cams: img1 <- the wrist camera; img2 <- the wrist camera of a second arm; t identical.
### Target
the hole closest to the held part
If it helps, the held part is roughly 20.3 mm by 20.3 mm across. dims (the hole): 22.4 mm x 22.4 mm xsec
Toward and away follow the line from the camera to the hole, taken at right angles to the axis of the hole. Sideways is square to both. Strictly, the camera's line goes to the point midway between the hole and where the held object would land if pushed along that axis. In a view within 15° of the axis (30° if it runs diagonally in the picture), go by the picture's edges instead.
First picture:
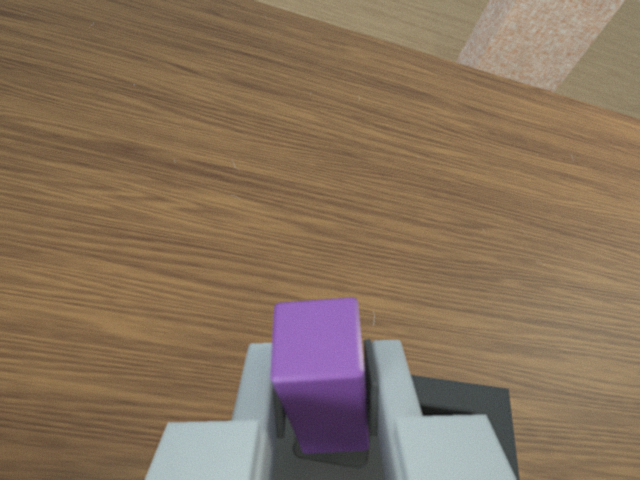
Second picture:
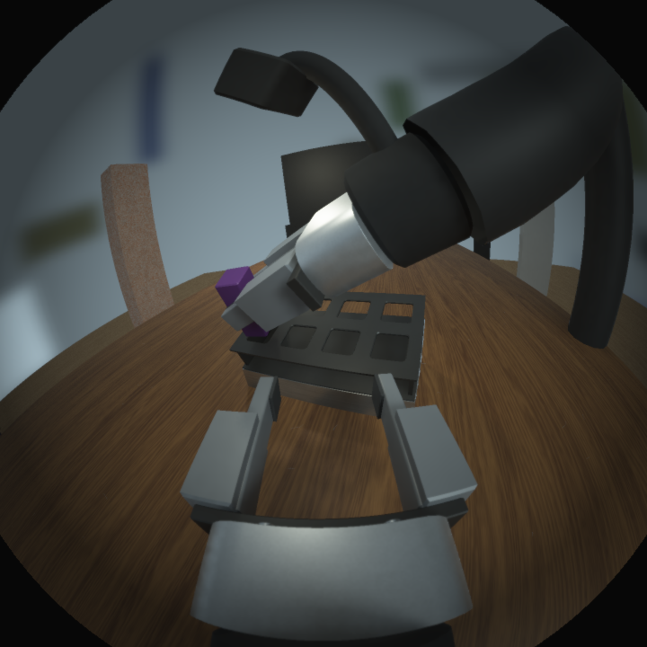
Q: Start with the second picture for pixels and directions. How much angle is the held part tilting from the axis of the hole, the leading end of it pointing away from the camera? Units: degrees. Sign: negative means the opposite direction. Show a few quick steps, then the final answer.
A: Leading end at (260, 327)
50 mm back along its center line: (233, 279)
If it were straight, that would be at (233, 275)
The difference has a component of 2.3 px towards the camera
At about 0.53 px/mm, that's 2.3 / 0.53 = 4.3 mm
Its back end leans asin(4.3 / 50) = 5° that way, so its leading end points away from the camera
Answer: 5
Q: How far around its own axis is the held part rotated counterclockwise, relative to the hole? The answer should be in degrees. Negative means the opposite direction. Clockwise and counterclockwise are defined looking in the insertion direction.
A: 10
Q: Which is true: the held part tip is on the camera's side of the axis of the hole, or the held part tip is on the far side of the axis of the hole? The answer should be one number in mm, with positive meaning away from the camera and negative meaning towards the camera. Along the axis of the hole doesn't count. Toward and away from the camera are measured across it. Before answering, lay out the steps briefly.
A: The second picture: leading end at (260, 327), hole at (262, 331)
The first picture: leading end at (334, 418), hole at (334, 424)
Let g be the gap along the axis, d the offset away from the second picture's camera, and s the offset to the right in the second picture
s ≈ 0.1 mm
In the second picture it looks 4.1 mm out along the axis: 0.81 g + 0.59 d = 4.1
In the first picture it looks 0.1 mm across the axis (right is positive): 0.74 d + 0.68 s = 0.1
Solving: g = 5.0 mm, d = 0.0 mm
Answer: 0.0
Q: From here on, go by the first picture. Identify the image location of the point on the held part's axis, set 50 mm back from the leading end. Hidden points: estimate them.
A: (317, 341)
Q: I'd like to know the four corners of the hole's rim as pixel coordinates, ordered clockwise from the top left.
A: (306, 386), (372, 396), (365, 467), (292, 455)
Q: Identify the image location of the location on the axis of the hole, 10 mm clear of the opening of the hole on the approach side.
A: (334, 412)
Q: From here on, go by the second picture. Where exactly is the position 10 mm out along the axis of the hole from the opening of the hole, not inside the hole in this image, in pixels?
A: (257, 322)
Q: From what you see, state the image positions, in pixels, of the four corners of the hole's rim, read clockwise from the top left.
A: (259, 321), (279, 323), (266, 343), (245, 340)
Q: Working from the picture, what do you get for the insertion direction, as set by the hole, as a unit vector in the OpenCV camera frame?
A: [0.23, 0.73, 0.65]
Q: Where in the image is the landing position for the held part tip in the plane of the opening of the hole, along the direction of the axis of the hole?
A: (262, 331)
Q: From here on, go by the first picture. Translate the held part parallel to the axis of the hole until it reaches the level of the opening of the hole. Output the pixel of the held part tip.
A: (334, 424)
